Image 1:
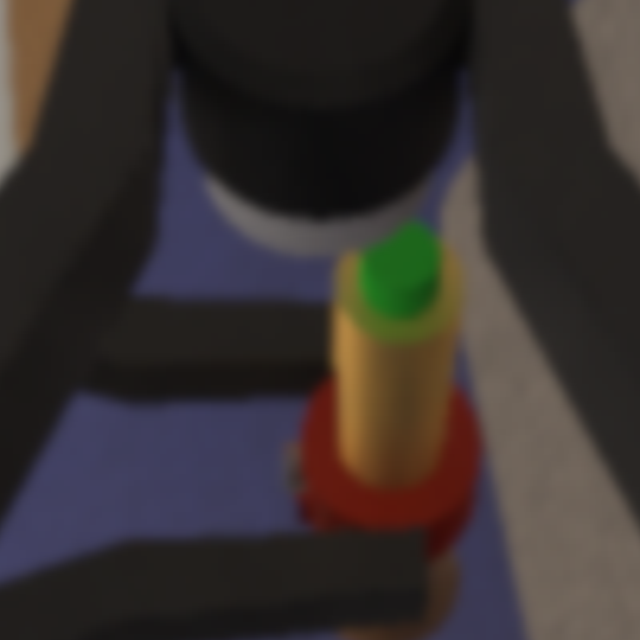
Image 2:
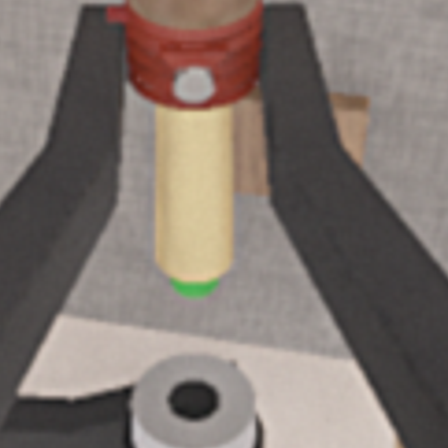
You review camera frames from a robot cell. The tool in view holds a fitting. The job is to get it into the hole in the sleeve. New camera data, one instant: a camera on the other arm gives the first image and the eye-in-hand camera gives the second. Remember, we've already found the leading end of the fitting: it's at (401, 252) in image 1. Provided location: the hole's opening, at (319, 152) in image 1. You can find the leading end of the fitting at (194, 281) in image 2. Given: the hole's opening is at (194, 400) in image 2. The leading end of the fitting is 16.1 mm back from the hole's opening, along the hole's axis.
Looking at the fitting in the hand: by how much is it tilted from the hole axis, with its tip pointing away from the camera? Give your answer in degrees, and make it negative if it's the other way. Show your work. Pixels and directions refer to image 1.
Tip at (401, 252)
50 mm back along its center line: (387, 505)
If it were straight, that would be at (387, 505)
The difference has a component of 0.0 px towards the camera
At about 10.07 px/mm, that's 0.0 / 10.07 = 0.0 mm
Its rear end leans asin(0.0 / 50) = 0° that way
Final answer: 0
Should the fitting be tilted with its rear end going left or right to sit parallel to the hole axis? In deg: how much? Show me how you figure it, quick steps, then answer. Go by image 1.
Tip at (401, 252)
50 mm back along its center line: (387, 505)
If it were straight, that would be at (387, 505)
The difference has a component of 0.0 px right
At about 10.44 px/mm, that's 0.0 / 10.44 = 0.0 mm
Its rear end leans asin(0.0 / 50) = 0° that way
Final answer: 0°
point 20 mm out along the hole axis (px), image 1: (319, 281)
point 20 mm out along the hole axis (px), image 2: (193, 295)
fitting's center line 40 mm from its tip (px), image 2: (193, 39)
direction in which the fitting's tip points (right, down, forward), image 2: [0.01, 0.86, 0.52]
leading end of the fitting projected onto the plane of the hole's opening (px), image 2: (195, 364)
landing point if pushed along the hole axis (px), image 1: (407, 146)
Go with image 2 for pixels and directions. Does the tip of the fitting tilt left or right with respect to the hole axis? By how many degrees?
0°
